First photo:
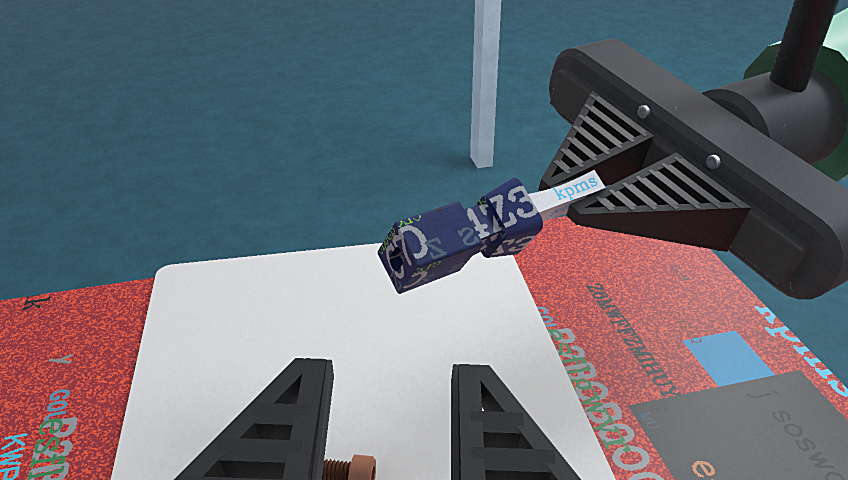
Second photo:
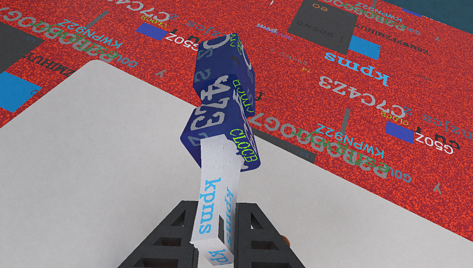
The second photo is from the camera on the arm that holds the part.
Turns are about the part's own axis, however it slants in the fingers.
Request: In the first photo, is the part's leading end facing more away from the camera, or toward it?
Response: toward
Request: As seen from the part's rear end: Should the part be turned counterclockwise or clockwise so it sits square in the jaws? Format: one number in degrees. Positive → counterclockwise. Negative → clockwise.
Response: -22
